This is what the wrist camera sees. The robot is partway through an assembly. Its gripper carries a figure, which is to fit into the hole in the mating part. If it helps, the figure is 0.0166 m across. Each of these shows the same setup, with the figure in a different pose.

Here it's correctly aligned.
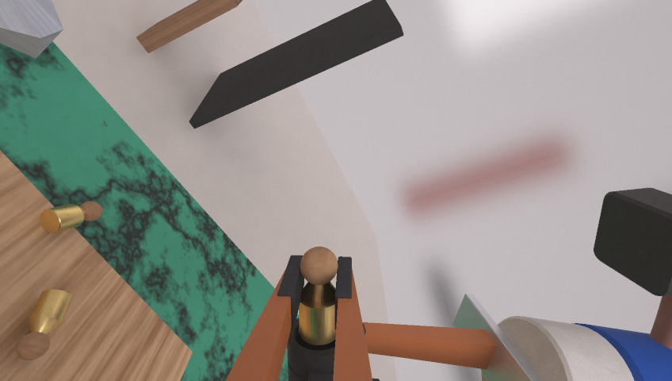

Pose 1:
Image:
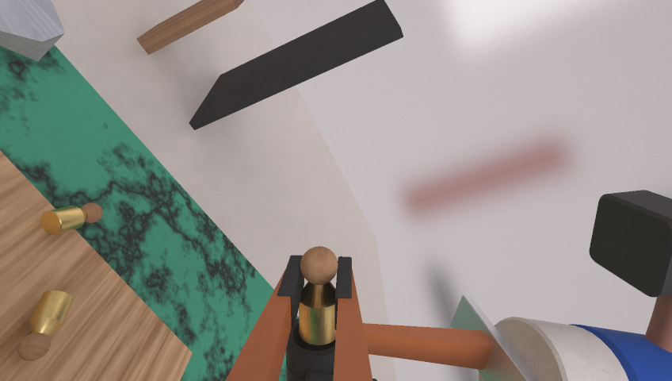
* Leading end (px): [319, 332]
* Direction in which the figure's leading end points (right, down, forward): [-0.01, 0.96, 0.28]

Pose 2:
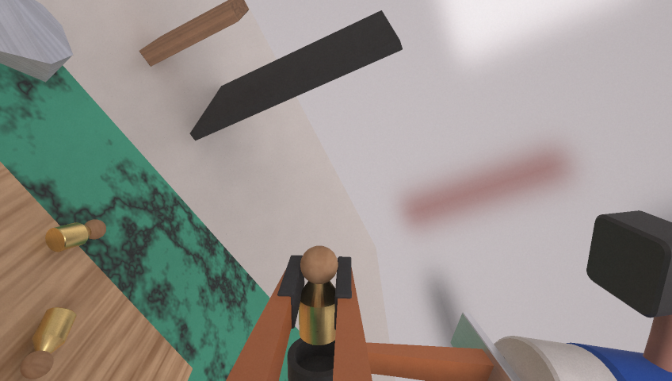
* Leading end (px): [319, 332]
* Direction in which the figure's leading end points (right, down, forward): [-0.01, 0.96, 0.26]

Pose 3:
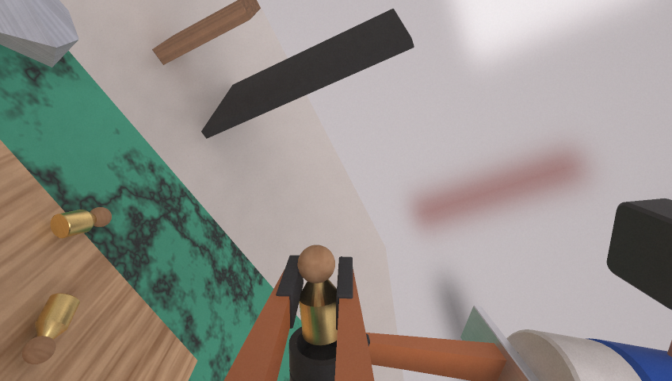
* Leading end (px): [322, 333]
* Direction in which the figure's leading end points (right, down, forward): [0.07, 0.97, 0.23]

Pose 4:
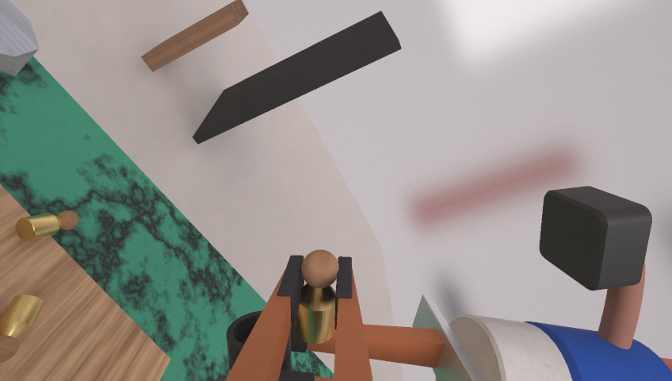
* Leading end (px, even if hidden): [314, 329]
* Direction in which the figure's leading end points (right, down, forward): [-0.09, 0.92, 0.39]

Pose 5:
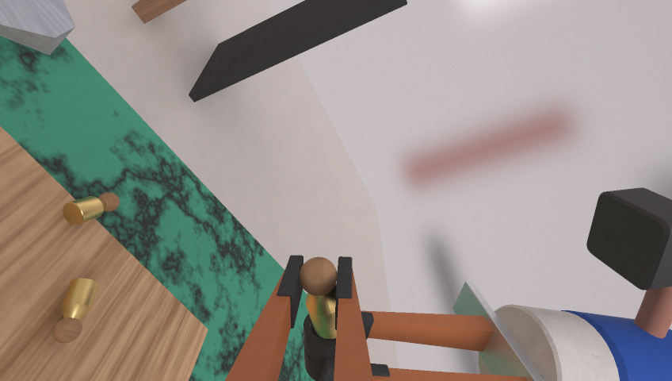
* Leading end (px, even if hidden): [332, 322]
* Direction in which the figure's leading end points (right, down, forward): [0.17, 0.79, 0.58]

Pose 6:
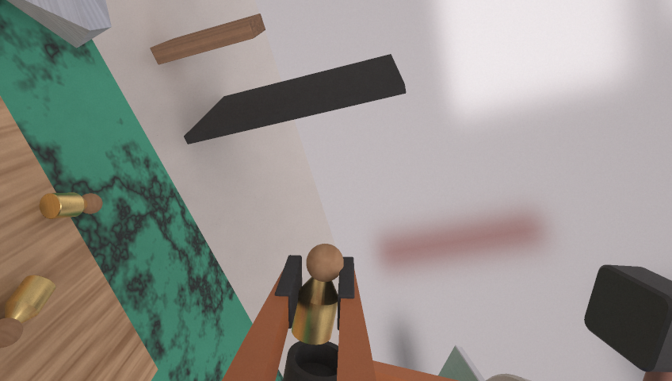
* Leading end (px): [311, 333]
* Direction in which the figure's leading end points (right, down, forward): [-0.19, 0.97, 0.18]

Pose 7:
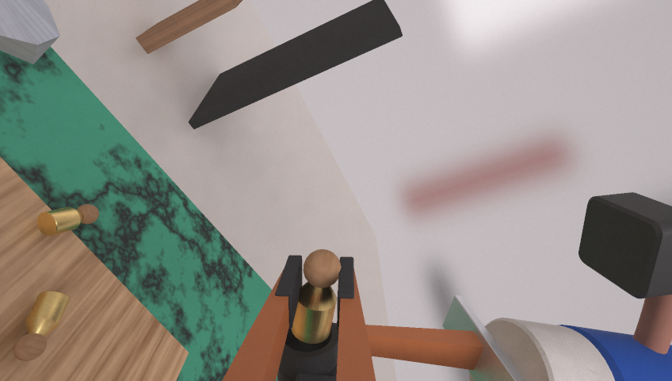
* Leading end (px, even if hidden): [310, 329]
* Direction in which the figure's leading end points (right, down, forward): [-0.17, 0.91, 0.37]
